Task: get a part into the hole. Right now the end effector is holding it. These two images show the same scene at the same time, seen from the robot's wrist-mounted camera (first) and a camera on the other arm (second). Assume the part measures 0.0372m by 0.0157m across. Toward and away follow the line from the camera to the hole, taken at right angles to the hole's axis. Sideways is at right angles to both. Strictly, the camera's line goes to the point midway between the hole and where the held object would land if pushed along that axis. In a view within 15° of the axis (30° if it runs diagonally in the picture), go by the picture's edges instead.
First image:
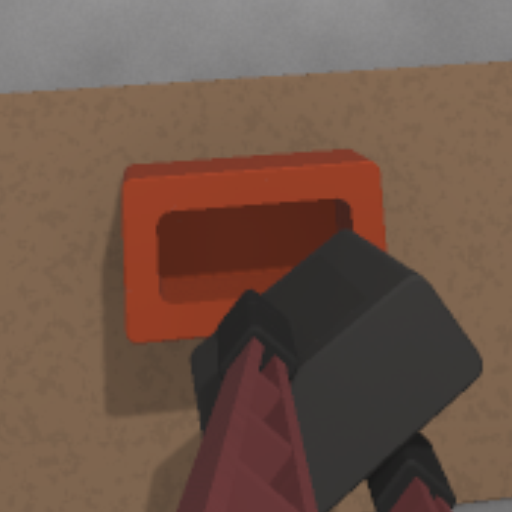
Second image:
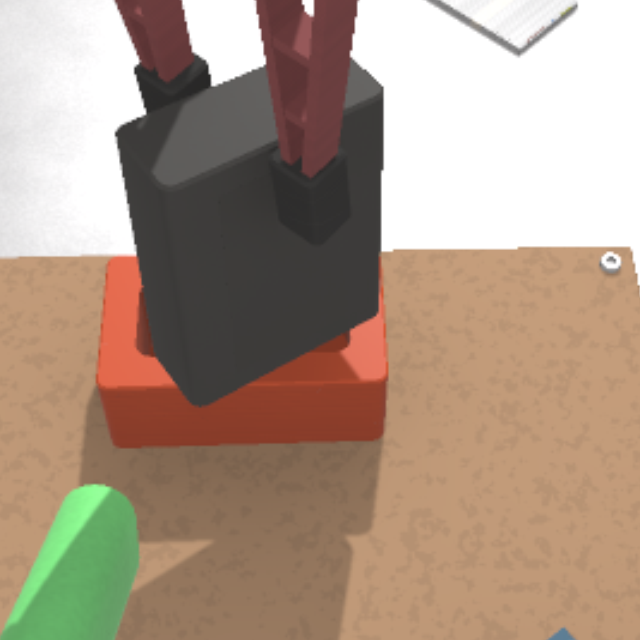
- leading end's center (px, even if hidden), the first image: (293, 325)
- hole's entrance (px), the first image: (256, 250)
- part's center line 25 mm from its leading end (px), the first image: (316, 361)
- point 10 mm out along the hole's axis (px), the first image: (263, 262)
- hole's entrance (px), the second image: (244, 315)
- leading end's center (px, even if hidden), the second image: (268, 331)
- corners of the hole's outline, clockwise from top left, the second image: (140, 281), (347, 276), (351, 351), (134, 357)
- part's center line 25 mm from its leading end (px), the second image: (261, 231)
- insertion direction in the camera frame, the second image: [-0.05, 0.60, 0.79]
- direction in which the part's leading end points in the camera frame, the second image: [-0.04, 0.66, 0.75]
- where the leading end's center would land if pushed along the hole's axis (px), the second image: (270, 365)
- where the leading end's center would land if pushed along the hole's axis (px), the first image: (285, 309)
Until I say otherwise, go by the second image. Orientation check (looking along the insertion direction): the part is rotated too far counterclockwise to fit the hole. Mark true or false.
True
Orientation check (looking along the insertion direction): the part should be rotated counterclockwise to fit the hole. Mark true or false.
False
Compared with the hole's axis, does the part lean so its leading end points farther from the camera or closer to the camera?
closer
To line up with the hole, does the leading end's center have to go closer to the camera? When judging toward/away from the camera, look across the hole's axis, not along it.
no
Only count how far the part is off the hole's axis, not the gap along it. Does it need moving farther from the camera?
Yes.
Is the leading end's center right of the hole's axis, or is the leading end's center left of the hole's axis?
right
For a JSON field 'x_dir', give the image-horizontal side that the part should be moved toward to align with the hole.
left
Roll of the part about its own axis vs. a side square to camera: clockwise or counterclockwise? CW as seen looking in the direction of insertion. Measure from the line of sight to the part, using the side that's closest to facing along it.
counterclockwise
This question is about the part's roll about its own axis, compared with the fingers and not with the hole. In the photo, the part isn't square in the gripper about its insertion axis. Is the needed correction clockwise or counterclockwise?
Counterclockwise
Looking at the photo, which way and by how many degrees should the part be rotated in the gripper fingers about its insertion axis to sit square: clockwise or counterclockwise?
counterclockwise, 15°
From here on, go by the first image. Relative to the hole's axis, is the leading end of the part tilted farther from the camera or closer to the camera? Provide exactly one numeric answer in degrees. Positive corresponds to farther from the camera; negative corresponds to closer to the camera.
4
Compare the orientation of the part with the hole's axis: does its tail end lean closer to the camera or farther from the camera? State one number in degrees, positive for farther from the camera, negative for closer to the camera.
-4
